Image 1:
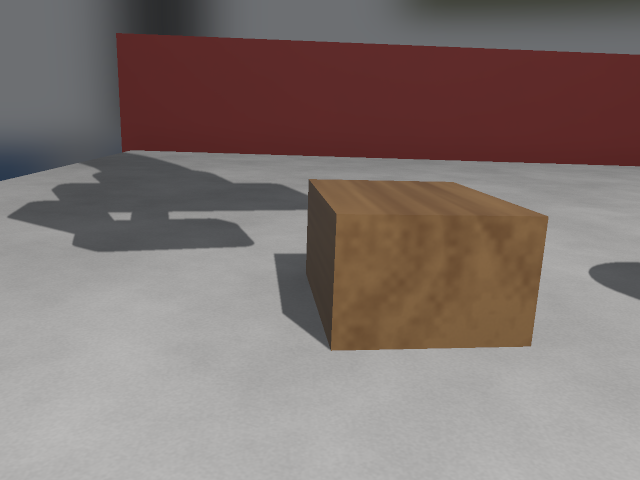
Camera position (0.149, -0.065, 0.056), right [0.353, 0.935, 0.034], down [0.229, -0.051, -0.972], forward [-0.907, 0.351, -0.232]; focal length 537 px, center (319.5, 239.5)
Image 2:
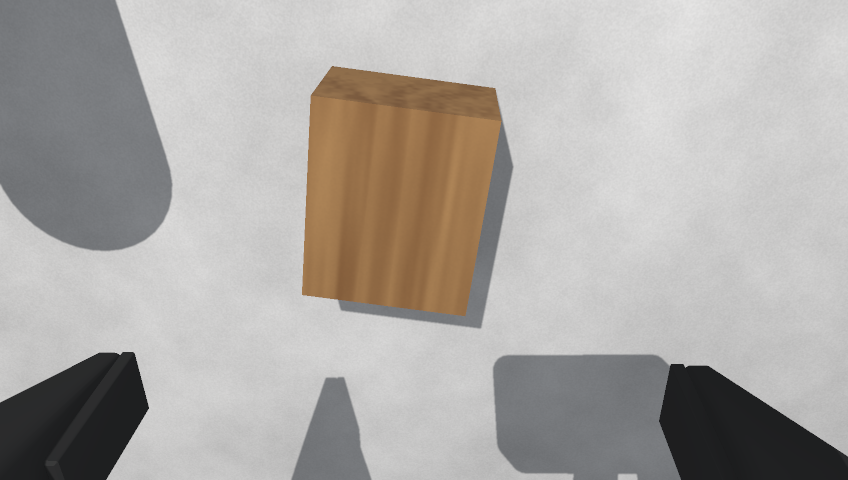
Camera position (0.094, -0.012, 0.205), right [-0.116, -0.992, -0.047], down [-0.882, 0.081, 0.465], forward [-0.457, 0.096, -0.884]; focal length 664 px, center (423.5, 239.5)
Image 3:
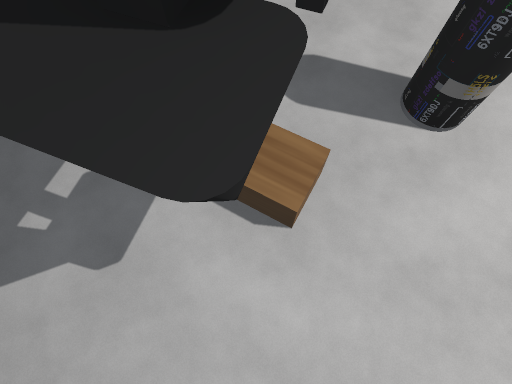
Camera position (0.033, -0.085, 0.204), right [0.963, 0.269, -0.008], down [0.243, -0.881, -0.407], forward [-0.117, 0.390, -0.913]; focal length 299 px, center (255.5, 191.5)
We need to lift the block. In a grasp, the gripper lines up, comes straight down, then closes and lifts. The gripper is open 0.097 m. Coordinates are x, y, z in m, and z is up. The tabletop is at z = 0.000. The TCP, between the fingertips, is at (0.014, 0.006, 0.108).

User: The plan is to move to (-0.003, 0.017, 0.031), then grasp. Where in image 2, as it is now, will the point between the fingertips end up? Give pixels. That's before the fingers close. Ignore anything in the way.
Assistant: (391, 264)

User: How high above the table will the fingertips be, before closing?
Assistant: 0.031 m

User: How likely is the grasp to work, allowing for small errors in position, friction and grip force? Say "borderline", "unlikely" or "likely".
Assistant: borderline

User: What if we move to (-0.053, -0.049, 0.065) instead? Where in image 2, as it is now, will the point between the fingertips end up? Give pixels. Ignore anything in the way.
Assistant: (637, 460)

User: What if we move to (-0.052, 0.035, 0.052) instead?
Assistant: (352, 438)

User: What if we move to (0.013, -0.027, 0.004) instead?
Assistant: (527, 168)
